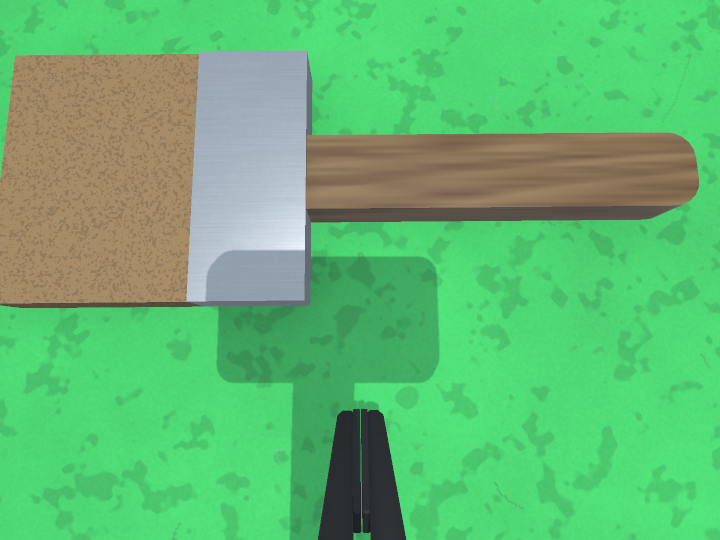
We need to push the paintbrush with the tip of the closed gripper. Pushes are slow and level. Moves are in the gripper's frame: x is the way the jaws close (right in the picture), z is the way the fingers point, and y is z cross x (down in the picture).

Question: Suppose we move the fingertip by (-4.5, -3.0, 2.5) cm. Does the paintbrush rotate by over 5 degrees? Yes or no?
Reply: Yes

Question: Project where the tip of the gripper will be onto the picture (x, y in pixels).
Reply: (166, 247)
